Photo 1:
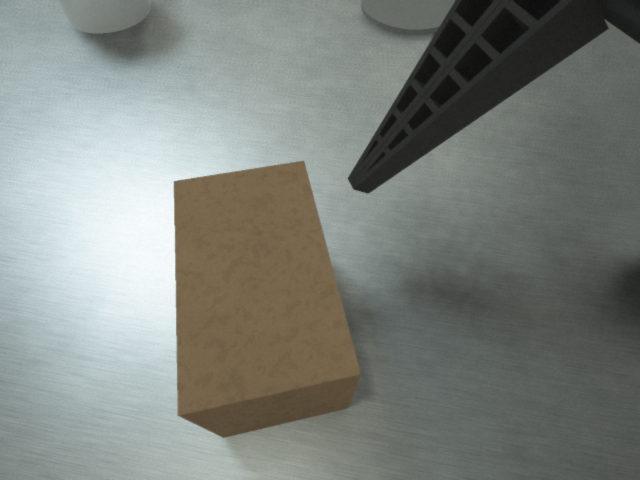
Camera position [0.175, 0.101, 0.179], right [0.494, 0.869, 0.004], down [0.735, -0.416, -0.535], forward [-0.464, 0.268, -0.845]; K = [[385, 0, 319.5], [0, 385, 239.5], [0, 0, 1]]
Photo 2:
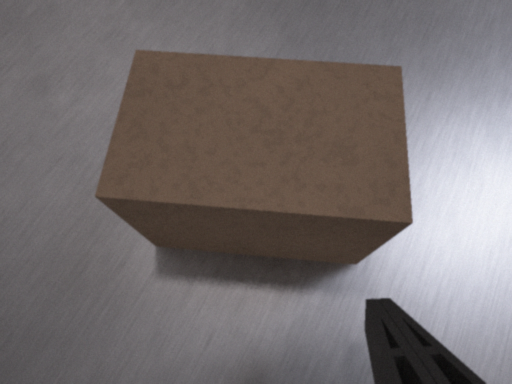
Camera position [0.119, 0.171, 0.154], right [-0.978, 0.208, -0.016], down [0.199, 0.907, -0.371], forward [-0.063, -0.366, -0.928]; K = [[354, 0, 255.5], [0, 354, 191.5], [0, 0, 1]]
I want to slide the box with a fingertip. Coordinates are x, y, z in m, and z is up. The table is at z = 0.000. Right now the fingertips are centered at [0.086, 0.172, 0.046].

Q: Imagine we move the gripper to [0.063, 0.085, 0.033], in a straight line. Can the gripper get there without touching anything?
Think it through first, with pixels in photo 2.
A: Path of the gripper's tip: [376, 313] to [348, 86]
Height above the table: 0.046 m to 0.033 m
After 0.019 m, a finger hits the box at [380, 235].
Answer: No.

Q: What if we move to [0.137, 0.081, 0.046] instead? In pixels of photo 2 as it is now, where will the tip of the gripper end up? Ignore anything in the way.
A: [163, 90]
